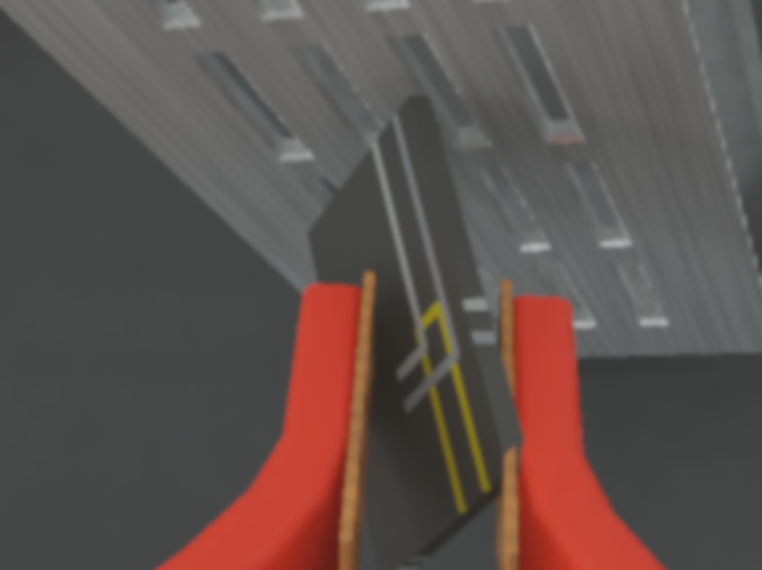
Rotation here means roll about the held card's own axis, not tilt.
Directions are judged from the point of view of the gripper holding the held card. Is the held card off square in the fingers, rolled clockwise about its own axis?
Yes
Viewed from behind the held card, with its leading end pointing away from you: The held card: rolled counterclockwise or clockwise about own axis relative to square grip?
Clockwise
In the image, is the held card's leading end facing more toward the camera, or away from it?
Away
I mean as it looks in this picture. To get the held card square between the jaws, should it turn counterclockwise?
Yes
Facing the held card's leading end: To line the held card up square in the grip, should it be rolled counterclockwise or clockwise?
Clockwise
